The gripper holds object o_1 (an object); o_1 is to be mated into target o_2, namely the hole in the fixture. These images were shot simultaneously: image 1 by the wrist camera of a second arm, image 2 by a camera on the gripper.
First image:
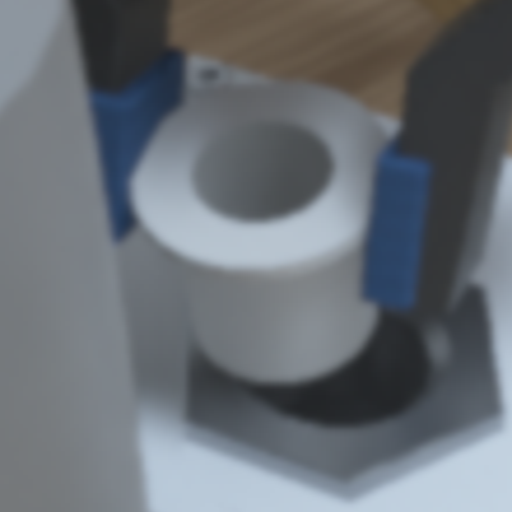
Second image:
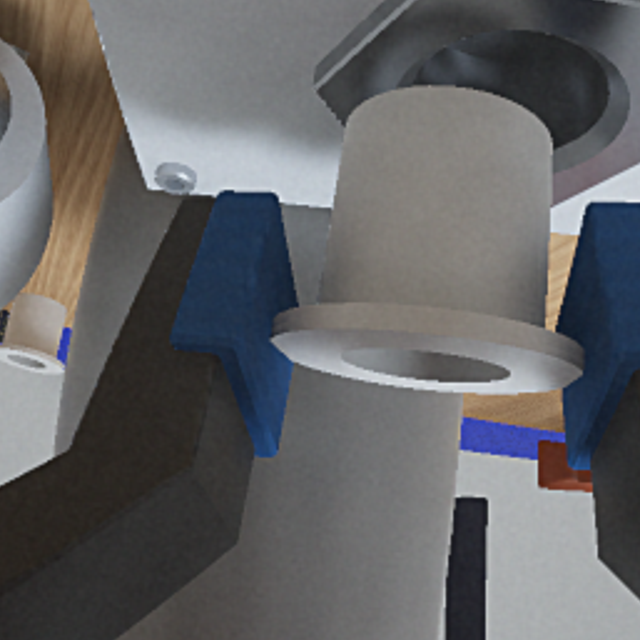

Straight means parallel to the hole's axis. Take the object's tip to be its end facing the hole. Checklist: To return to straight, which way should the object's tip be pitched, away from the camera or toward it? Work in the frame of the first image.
The tip should be pitched 5° toward the camera.
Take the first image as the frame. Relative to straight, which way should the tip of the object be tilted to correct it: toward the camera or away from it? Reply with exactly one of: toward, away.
toward
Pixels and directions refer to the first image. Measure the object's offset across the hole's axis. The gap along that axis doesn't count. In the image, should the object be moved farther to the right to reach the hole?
Yes
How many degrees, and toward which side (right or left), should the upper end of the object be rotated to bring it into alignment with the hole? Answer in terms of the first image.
6° to the right
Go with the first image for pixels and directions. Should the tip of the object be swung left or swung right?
It should be swung left.
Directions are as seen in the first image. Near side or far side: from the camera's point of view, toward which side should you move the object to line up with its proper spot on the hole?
Near side
